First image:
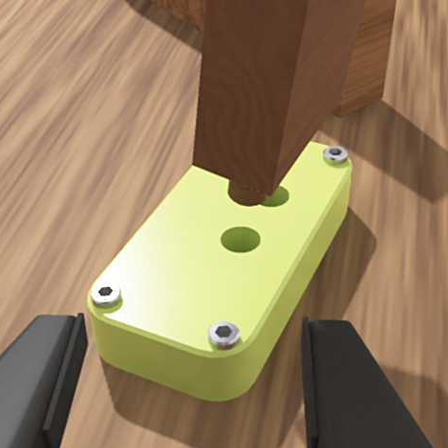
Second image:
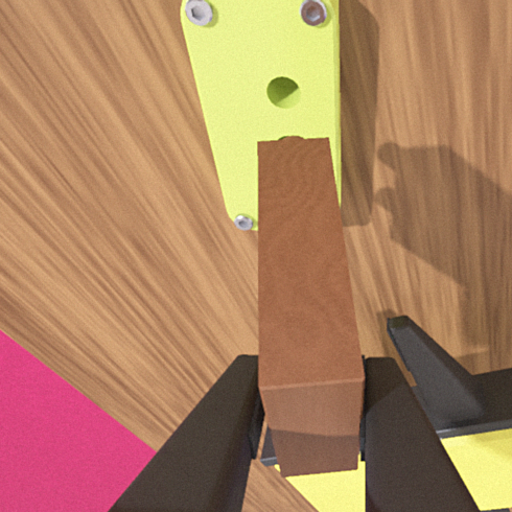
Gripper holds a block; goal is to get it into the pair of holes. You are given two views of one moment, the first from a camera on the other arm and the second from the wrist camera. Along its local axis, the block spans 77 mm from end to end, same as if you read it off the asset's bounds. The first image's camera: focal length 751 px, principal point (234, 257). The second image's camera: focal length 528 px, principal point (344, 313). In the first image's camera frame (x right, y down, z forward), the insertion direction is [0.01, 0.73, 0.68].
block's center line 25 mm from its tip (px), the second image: (301, 240)
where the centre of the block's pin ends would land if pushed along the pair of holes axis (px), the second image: (301, 137)
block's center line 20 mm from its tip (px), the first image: (278, 94)
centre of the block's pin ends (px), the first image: (264, 171)
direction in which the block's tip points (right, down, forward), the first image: [-0.11, 0.69, 0.72]
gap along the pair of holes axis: 17.7 mm
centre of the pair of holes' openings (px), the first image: (256, 216)
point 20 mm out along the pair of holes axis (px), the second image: (279, 165)
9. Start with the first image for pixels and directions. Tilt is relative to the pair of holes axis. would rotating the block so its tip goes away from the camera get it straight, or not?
no
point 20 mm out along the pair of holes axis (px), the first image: (257, 147)
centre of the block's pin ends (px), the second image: (296, 175)
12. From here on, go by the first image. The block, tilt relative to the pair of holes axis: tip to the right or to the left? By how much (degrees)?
left, 7°
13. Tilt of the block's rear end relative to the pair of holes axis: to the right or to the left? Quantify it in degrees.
right, 7°
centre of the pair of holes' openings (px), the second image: (286, 122)
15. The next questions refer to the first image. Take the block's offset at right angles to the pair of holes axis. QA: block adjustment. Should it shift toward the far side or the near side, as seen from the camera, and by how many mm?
Far side, 6.1 mm
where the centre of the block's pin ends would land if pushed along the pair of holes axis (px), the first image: (262, 233)
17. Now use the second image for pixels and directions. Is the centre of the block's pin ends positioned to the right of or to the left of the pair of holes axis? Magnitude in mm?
right, 4.8 mm
